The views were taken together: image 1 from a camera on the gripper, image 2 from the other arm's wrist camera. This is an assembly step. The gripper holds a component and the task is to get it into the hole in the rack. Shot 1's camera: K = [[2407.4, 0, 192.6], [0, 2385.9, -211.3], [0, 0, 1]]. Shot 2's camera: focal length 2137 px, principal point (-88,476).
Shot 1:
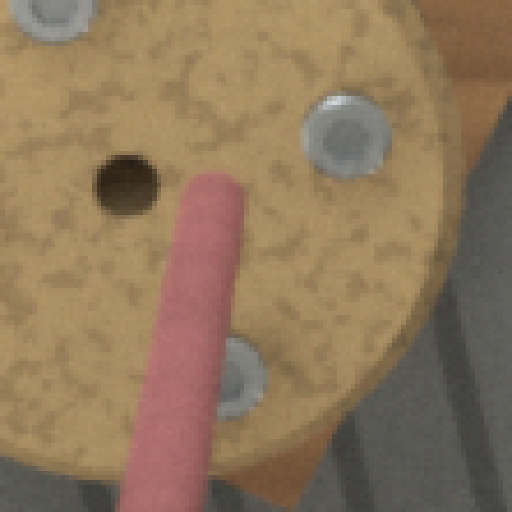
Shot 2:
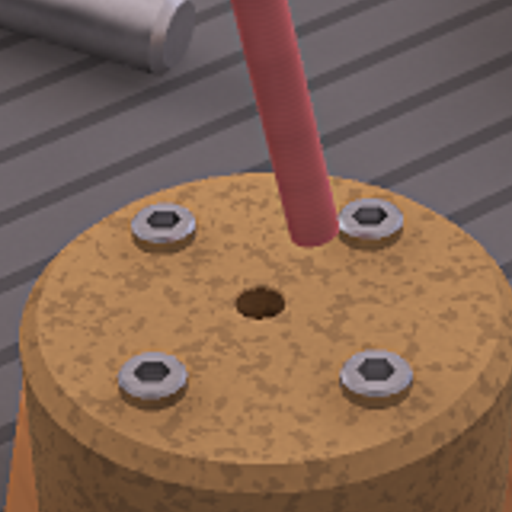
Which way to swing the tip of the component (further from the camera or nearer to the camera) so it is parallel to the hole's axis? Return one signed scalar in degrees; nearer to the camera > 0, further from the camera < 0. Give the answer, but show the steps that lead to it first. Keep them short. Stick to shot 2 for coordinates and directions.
If it were straight, the component would be seen about 53° from end-on
It's seen about 54° from end-on
Its tail end leans 54 - 53 = 1° further from the camera, so its tip points nearer to the camera
Answer: -1
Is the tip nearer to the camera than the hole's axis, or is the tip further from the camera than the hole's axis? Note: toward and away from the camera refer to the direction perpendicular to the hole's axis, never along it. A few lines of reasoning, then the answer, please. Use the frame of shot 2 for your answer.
Shot 2: tip at (314,232), hole at (260,301)
Shot 1: tip at (213,201), hole at (127,187)
Let g be the gap along the axis, d the offset away from shot 2's camera, and s the offset to the right in shot 2
s ≈ 4.7 mm
In shot 2 it looks 5.7 mm out along the axis: 0.78 g + 0.63 d - 0.01 s = 5.7
In shot 1 it looks 5.4 mm across the axis (right is positive): -0.93 d + 0.37 s = 5.4
Solving: g = 10.5 mm, d = -3.9 mm
Answer: Nearer
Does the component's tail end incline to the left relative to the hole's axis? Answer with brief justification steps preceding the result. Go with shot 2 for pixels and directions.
Tip at (314,232)
10 mm back along its center line: (291,134)
If it were straight, that would be at (315,132)
The difference has a component of 24.3 px to the left
At about 12.61 px/mm, that's 24.3 / 12.61 = 1.9 mm
Its tail end leans asin(1.9 / 10) = 11° that way, so its tip points to the right
Answer: Yes
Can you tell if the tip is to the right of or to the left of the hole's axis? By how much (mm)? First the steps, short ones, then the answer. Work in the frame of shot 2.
Tip at (314,232), hole at (260,301)
Gap along the axis ≈ 10.6 mm
Pushed straight in, it lands at (314,329)
Its miss has a component of 54.0 px to the right
Scale that way ≈ 11.54 px/mm
Offset = 54.0 / 11.54 = 4.7 mm
Answer: 4.7 mm right
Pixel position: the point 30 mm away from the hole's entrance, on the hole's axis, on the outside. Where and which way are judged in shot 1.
(117,356)
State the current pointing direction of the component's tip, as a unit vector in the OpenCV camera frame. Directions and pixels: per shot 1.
[0.09, -0.31, 0.95]
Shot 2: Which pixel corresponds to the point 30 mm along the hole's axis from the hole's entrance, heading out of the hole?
(255,7)
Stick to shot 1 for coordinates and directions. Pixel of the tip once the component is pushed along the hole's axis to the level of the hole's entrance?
(211,151)
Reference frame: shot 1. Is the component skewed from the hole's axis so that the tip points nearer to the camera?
Yes
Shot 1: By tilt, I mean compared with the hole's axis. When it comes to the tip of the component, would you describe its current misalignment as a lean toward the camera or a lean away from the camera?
Toward
